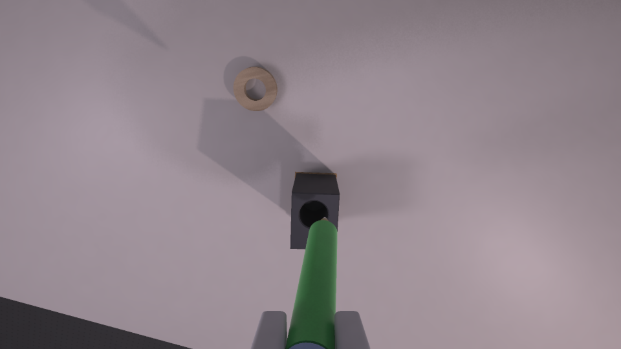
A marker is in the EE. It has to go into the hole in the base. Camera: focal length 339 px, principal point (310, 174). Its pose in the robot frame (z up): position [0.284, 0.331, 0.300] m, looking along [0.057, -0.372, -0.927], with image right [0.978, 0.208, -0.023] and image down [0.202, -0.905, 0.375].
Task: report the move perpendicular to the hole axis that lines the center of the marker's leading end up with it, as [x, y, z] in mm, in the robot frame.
[-5.5, -12.0, 1.5]

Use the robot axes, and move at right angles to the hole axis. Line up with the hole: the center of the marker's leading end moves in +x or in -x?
-x

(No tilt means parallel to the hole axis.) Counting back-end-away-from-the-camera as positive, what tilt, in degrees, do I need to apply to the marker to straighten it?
-2 degrees

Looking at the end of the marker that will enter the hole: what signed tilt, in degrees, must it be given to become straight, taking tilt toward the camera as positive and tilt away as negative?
-2°

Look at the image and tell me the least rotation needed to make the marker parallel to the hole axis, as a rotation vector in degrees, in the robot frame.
[-3, 3, -1]

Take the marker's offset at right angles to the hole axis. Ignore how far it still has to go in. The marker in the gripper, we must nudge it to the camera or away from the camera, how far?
Away from the camera, 10.5 mm.

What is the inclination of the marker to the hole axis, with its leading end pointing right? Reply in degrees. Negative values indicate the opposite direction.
4

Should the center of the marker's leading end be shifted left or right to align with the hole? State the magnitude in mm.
Left, 8.1 mm

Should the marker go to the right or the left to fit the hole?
It should go to the left.

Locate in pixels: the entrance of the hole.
(313, 214)

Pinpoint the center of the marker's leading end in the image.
(324, 218)

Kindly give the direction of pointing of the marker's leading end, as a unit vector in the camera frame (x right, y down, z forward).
[0.09, -0.28, 0.96]

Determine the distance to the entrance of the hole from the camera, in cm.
26.9 cm

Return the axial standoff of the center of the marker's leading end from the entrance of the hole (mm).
34.5 mm

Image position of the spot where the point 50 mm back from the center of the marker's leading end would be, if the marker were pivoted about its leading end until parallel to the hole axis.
(327, 252)

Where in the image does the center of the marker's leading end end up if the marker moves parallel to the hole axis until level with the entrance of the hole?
(323, 202)
